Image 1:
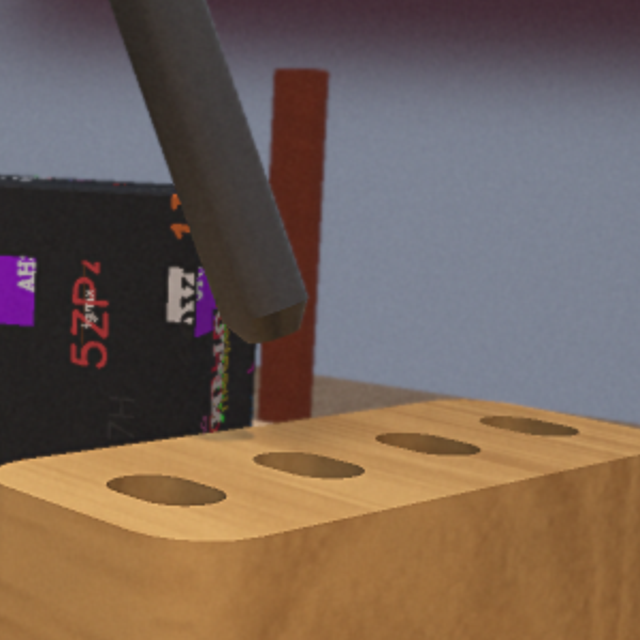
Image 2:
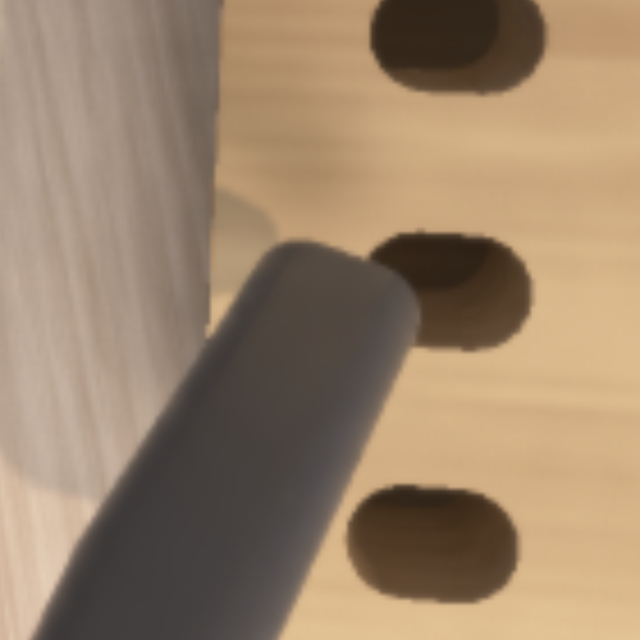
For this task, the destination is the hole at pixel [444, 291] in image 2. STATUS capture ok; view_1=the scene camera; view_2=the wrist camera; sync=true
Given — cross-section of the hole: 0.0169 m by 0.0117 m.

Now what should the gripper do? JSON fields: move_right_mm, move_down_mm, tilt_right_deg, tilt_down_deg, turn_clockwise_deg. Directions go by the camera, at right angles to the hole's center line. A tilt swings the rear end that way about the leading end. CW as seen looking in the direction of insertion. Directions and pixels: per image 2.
{"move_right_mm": 10.6, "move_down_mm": 3.2, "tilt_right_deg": 15, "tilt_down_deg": -15, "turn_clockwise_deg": -13}

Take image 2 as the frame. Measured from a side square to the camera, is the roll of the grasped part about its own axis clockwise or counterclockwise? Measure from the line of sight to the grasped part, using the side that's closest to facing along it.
counterclockwise

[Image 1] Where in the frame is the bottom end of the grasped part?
(273, 335)

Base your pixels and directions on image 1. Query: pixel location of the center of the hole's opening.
(308, 464)

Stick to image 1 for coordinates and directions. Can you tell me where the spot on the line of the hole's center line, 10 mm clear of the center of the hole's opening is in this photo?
(311, 392)

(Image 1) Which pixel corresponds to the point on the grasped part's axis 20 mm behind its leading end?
(227, 202)

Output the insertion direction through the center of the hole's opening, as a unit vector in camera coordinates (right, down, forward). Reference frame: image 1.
[-0.05, 0.99, 0.12]

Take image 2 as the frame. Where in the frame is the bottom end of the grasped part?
(344, 283)

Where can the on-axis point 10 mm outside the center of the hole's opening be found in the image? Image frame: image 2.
(455, 309)

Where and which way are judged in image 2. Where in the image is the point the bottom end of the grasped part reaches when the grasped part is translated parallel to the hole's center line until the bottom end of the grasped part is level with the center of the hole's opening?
(335, 256)

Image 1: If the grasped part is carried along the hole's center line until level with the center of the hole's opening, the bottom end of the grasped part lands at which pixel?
(268, 447)
